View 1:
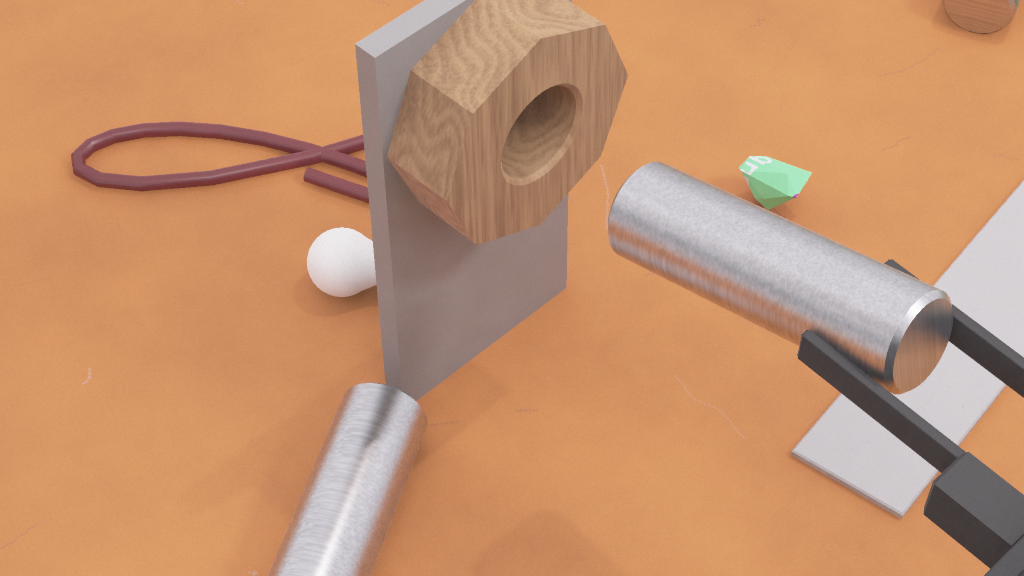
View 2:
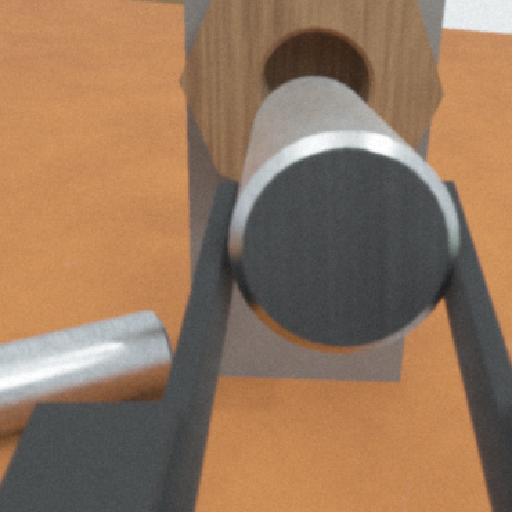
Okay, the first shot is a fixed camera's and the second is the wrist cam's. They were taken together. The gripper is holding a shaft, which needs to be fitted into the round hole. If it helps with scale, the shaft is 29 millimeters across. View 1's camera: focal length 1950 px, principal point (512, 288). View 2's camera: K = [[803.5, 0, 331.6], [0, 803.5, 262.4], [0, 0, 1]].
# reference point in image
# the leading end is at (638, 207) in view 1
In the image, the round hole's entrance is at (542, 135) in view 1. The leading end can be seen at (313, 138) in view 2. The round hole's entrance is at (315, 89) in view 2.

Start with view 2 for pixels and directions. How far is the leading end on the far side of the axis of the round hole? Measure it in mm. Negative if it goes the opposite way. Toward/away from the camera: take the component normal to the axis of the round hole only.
1.4
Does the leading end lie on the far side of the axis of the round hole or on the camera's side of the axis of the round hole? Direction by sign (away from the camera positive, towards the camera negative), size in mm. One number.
1.4
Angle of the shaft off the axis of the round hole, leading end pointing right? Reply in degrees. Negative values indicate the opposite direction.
-2
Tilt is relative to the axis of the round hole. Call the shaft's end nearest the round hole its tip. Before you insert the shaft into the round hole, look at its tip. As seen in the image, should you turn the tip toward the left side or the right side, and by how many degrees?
The right side, 2 degrees
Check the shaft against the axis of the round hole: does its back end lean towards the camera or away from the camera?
towards
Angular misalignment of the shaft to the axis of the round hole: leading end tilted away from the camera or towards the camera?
away
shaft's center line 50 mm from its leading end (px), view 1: (778, 275)
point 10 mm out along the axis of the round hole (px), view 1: (567, 151)
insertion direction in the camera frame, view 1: [-0.70, -0.53, 0.48]
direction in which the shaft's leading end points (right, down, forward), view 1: [-0.71, -0.38, 0.59]
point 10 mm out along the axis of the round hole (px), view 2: (316, 98)
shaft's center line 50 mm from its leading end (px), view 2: (325, 178)
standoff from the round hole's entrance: 38.9 mm
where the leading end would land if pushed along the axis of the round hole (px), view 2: (312, 93)
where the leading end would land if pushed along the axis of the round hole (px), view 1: (540, 140)
